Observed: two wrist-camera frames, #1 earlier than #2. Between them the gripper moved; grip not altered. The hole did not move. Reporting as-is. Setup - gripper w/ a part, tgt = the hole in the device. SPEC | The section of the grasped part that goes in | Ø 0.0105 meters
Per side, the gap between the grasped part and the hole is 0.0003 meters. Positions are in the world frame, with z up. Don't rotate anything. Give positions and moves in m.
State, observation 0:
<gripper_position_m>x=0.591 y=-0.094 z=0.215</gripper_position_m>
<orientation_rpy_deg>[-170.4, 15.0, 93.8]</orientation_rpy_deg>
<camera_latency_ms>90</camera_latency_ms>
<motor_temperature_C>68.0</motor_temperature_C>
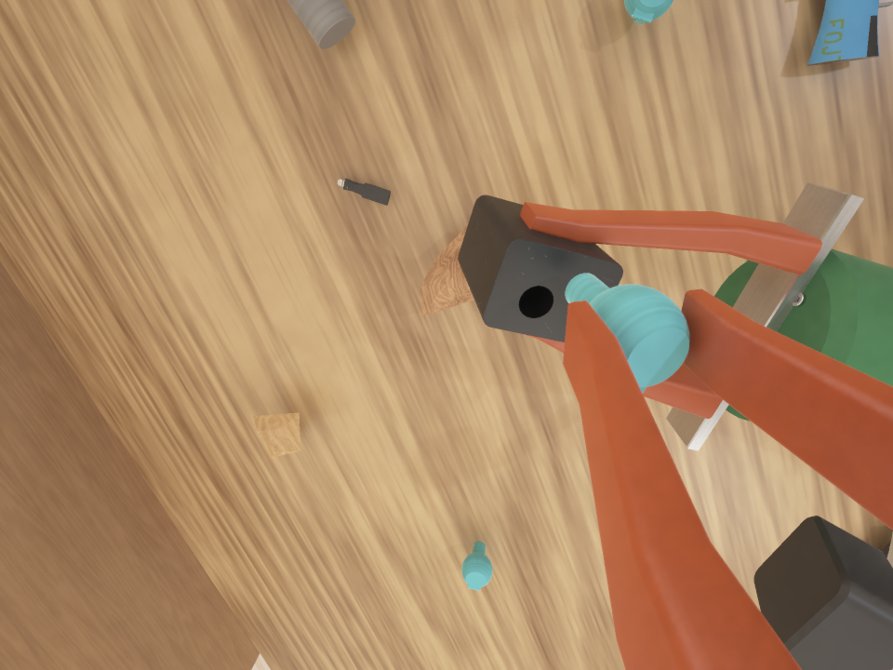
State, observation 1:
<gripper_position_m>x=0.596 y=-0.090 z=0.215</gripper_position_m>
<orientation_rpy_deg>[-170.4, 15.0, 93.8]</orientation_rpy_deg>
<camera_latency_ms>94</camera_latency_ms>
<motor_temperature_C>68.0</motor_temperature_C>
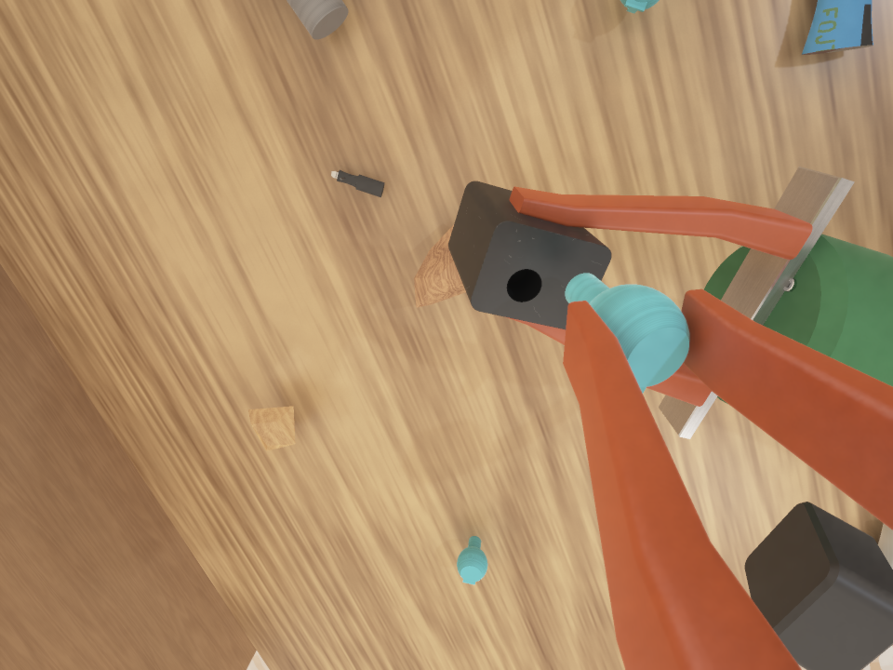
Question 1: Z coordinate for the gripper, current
0.215
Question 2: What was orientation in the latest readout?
[-170.4, 15.0, 93.8]
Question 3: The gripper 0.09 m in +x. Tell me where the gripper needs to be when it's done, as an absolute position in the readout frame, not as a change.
x=0.686 y=-0.090 z=0.215
